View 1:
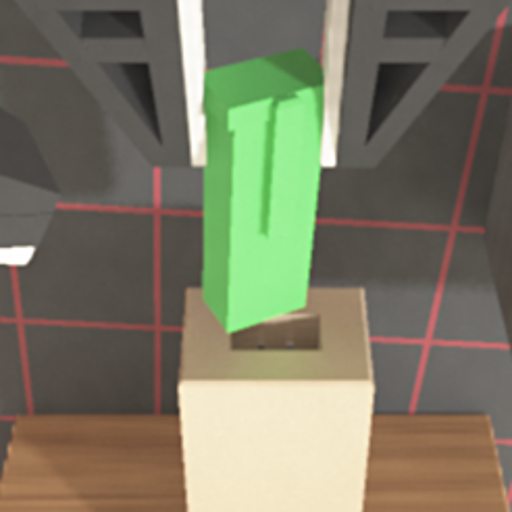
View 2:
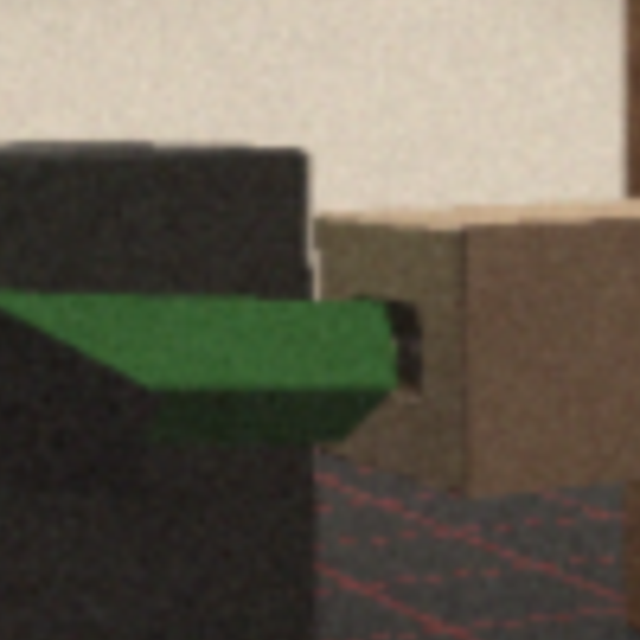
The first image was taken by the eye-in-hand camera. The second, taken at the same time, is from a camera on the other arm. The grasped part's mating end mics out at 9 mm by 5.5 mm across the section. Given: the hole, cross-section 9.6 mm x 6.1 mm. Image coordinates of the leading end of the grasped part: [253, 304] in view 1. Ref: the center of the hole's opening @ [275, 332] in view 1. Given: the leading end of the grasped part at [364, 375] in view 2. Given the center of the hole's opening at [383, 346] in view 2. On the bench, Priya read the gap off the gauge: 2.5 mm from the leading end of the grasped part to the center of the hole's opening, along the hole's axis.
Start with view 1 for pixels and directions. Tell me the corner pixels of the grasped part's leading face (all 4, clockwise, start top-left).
[203, 301], [278, 276], [304, 308], [227, 334]
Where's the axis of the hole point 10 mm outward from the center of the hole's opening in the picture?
[276, 253]
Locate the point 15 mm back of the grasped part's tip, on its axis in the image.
[260, 185]
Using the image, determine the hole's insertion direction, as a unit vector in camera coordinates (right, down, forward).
[0.00, 0.70, 0.72]
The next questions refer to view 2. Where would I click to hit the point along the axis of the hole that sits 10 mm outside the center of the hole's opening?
[235, 357]
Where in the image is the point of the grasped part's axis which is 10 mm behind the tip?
[209, 373]
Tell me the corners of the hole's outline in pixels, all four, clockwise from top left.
[347, 292], [420, 303], [421, 404], [348, 387]
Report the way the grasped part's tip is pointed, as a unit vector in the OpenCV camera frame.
[0.90, 0.03, 0.43]
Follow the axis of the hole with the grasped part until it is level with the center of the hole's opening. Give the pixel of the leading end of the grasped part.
[401, 372]
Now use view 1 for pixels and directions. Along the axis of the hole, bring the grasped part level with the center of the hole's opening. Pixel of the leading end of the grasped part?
[253, 324]
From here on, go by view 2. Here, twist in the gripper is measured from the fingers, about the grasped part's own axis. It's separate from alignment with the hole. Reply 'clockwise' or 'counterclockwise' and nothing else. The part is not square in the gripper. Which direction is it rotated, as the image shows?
counterclockwise
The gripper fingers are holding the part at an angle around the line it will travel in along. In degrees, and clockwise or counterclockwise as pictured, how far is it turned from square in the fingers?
29 degrees, counterclockwise
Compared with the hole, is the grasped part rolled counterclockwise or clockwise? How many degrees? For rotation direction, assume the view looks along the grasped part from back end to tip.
29 deg counterclockwise
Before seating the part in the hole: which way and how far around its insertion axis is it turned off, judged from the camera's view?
counterclockwise 29°
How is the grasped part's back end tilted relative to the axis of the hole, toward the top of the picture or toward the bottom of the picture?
up
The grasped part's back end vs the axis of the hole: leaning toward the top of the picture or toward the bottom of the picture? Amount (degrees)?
5 deg up
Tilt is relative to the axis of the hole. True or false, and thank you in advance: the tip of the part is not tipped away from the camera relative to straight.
True
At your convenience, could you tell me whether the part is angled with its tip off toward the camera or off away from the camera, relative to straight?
Toward
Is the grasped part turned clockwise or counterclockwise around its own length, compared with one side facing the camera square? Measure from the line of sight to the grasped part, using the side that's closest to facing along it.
counterclockwise
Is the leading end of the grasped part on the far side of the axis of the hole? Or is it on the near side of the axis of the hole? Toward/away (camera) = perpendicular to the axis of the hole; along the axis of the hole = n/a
near side
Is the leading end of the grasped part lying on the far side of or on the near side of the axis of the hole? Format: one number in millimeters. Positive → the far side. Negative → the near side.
-2.1
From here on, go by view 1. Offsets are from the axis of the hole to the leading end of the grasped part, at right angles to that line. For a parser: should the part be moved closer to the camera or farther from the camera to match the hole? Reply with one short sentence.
It should be moved closer to the camera.
